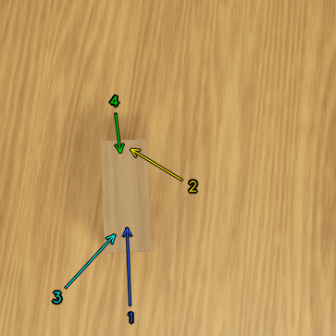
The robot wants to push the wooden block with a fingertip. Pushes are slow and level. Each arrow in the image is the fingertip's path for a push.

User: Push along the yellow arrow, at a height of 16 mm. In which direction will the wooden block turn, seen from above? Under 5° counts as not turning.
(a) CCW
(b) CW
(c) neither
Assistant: a
